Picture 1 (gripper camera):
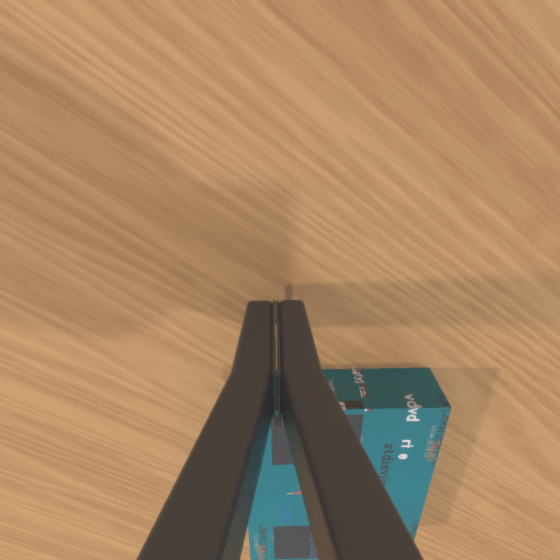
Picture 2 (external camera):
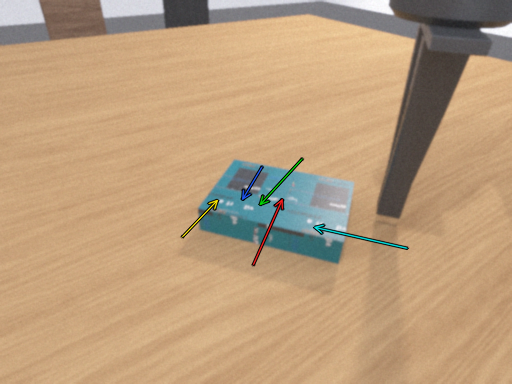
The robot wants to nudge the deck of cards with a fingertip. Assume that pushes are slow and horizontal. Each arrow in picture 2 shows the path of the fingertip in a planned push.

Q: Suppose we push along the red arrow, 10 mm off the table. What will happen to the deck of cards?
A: It slides along with almost no turn.
